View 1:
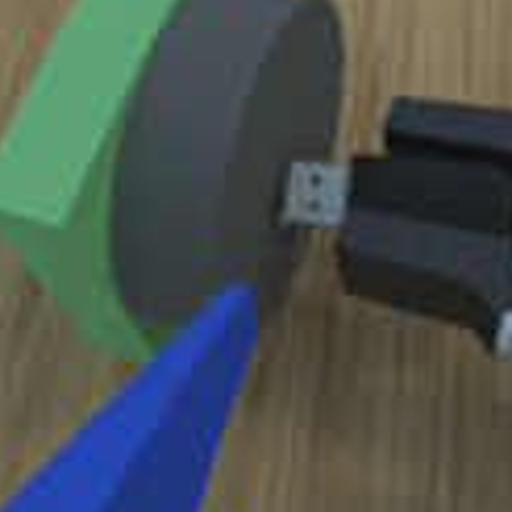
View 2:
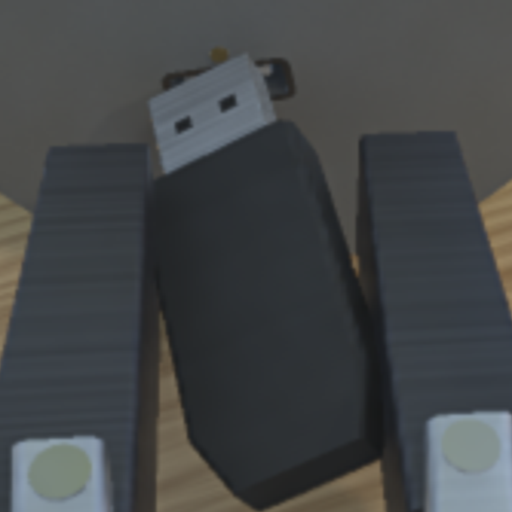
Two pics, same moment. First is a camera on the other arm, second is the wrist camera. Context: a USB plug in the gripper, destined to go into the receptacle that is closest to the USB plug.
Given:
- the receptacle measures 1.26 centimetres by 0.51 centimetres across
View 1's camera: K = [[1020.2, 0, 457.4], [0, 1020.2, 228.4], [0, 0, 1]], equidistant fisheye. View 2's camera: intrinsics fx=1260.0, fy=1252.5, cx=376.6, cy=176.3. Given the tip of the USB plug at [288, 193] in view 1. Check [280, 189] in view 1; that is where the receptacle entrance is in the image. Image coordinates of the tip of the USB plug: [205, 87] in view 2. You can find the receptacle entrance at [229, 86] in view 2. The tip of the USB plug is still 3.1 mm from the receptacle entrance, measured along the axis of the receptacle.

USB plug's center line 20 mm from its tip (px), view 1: [387, 202]
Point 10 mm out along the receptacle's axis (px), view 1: [326, 201]
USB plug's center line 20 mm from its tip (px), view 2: [243, 231]
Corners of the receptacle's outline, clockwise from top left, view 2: [168, 79], [281, 62], [289, 93], [179, 109]
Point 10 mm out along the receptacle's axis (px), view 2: [231, 154]
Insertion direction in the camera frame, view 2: [-0.09, -0.78, 0.62]
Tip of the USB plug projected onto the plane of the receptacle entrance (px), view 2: [205, 66]
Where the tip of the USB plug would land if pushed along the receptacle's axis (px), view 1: [274, 189]
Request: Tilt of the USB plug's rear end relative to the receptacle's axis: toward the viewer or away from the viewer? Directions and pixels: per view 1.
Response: Away
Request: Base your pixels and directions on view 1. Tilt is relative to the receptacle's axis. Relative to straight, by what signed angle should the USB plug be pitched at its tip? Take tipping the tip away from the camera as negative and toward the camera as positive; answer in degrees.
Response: -6°
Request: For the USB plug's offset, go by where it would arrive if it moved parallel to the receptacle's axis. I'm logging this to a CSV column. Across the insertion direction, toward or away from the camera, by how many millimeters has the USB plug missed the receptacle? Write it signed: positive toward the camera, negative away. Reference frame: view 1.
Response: 4
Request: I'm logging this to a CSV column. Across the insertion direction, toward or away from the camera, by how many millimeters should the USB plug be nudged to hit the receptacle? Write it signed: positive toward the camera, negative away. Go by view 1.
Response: -4
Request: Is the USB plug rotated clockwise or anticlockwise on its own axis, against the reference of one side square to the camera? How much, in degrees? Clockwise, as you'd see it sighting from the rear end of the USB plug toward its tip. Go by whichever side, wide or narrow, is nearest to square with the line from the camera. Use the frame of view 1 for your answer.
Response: Can't tell exactly from this view: somewhere between 23 deg clockwise and 10 deg anticlockwise. I'd look again from closer, or from another side.
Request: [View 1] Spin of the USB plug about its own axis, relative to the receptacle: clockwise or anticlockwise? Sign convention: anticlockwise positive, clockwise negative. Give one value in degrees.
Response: 15
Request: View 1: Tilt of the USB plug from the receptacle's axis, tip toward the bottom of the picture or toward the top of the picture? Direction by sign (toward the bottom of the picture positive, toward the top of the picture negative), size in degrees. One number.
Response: 9
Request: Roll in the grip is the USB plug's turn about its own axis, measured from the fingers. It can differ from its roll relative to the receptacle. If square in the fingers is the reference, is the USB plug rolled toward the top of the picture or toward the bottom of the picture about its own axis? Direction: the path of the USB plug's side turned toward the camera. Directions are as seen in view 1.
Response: Down
